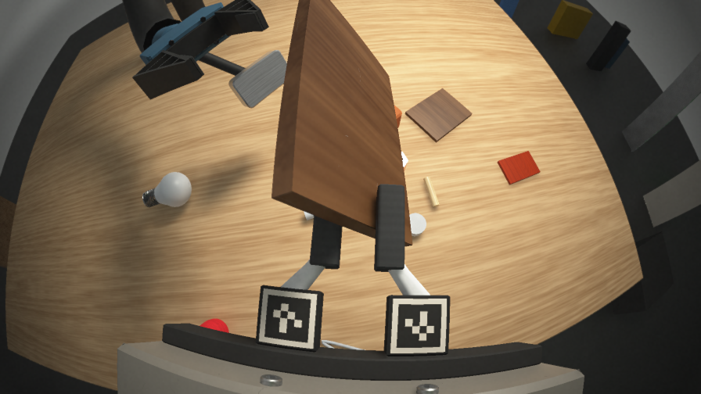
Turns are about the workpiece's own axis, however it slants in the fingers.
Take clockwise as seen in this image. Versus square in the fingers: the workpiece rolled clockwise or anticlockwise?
Anticlockwise

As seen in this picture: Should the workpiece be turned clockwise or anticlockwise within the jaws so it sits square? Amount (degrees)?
Clockwise, 31.1°

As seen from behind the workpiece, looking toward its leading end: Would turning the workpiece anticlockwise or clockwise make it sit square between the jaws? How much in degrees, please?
Clockwise, 31.1°
